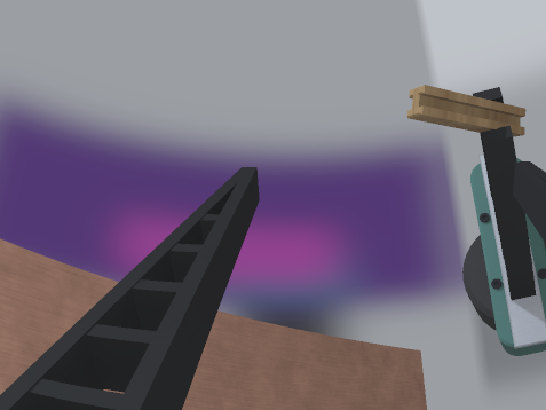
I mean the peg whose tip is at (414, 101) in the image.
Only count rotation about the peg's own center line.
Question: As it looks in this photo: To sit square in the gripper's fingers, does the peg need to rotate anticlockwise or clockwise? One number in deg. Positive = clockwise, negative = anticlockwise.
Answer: -25
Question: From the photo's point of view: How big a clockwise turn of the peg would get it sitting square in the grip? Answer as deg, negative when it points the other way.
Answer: -25
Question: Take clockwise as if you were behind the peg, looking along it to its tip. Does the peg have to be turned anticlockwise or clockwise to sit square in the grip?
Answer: clockwise
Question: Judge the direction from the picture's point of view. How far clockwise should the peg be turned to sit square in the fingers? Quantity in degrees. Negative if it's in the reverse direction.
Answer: -25
